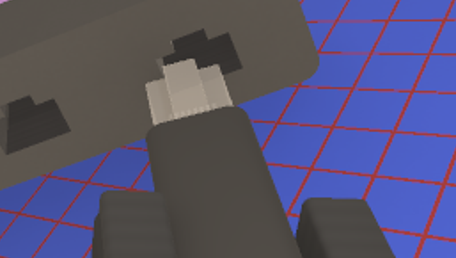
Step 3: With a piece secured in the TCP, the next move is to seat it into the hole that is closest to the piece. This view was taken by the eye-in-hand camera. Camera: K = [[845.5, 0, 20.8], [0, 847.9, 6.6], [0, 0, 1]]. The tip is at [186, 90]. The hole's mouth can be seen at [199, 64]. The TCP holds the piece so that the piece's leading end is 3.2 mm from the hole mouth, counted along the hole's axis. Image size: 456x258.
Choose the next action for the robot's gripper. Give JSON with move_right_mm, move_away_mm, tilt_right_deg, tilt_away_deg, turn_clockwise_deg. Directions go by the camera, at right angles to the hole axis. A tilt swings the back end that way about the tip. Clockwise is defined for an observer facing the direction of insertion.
{"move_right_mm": 3.1, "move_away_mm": -2.0, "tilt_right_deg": 0, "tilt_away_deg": 0, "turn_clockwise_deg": -7}
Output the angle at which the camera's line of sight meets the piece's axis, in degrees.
33°
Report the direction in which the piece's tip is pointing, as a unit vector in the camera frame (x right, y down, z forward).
[0.03, -0.45, 0.89]
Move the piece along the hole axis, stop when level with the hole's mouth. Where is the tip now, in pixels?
[183, 79]
